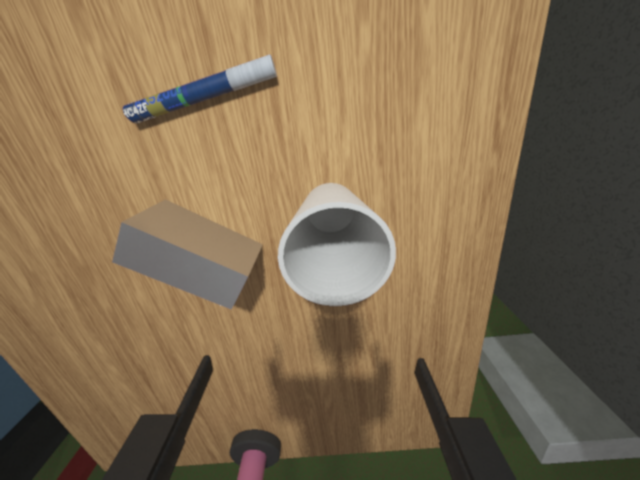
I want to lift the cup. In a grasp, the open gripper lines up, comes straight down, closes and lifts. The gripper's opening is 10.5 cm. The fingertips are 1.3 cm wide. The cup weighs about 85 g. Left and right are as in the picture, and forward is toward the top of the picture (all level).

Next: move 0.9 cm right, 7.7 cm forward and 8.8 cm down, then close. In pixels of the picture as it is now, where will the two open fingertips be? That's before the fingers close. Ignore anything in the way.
(253, 177) and (402, 180)

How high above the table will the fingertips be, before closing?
9.0 cm

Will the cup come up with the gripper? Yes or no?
No

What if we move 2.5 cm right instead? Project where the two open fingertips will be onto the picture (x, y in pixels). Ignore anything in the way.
(261, 362) and (462, 364)

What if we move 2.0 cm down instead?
(225, 333) and (403, 336)

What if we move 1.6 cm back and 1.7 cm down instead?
(228, 357) and (401, 359)

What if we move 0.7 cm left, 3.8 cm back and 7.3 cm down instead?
(245, 320) and (370, 322)

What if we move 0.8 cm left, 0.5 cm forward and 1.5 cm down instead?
(207, 333) and (393, 336)

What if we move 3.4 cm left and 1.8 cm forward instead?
(137, 336) and (351, 339)

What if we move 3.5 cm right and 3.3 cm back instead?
(284, 402) and (467, 404)

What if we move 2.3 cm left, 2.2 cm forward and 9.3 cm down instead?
(222, 244) and (352, 247)
